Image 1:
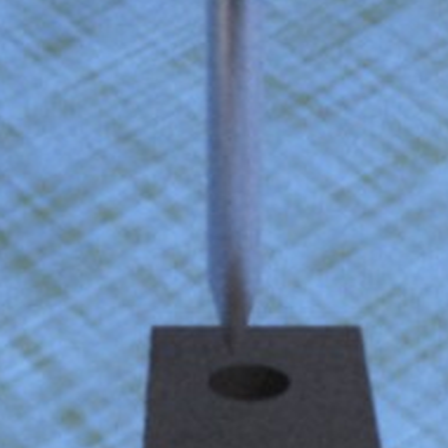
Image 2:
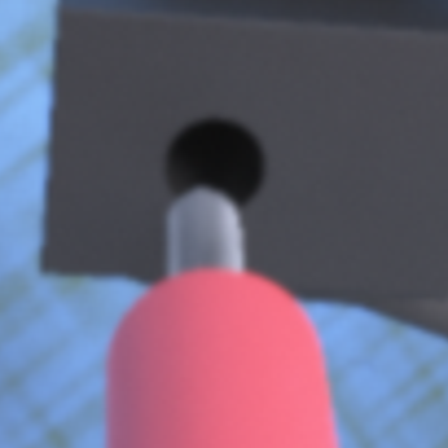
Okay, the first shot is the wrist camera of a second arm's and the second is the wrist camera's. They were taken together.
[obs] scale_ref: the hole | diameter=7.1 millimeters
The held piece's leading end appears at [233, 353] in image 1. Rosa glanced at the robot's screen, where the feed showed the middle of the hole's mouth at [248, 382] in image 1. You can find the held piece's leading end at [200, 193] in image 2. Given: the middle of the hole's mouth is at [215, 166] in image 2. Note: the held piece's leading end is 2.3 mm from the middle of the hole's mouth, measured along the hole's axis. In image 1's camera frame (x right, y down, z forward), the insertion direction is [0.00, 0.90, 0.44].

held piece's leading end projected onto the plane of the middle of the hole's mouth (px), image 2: [199, 183]
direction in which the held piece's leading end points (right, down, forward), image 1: [0.00, 0.90, 0.44]

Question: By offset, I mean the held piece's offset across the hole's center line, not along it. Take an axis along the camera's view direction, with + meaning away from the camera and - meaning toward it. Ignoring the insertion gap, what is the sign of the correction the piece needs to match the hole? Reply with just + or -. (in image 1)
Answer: -

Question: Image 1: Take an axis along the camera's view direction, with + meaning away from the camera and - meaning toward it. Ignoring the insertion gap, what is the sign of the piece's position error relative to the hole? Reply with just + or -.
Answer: +
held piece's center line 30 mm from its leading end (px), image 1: [235, 9]

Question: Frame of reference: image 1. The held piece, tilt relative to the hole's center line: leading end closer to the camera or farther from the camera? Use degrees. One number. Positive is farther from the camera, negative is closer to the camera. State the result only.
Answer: 0
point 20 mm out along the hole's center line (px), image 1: [251, 161]
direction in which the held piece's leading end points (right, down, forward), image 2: [-0.04, -0.33, 0.94]
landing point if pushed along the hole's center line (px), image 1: [233, 377]
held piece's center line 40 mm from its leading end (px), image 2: [216, 402]

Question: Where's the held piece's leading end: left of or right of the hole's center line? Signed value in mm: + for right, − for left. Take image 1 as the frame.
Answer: -1.3
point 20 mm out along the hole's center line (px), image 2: [223, 258]
